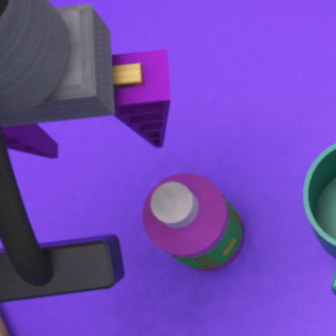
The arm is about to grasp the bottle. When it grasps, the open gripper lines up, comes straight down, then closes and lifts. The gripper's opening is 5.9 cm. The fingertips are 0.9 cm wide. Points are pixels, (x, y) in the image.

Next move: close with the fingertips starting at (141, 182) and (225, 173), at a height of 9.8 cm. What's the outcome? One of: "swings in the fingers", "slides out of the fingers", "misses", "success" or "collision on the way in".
slides out of the fingers
